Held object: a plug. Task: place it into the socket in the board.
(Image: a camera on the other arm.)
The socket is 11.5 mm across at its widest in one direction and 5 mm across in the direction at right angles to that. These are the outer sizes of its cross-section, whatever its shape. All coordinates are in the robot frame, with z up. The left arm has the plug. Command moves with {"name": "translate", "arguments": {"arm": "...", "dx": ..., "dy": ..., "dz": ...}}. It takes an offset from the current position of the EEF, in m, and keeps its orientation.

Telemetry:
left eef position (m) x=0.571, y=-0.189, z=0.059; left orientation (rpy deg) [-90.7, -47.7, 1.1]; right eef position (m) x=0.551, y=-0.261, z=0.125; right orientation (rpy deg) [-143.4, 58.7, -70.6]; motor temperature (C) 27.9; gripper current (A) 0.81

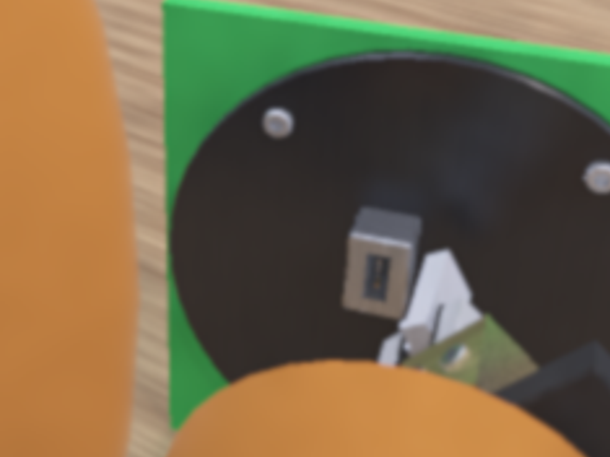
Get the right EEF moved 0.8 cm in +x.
{"name": "translate", "arguments": {"arm": "right", "dx": 0.008, "dy": 0.000, "dz": 0.000}}
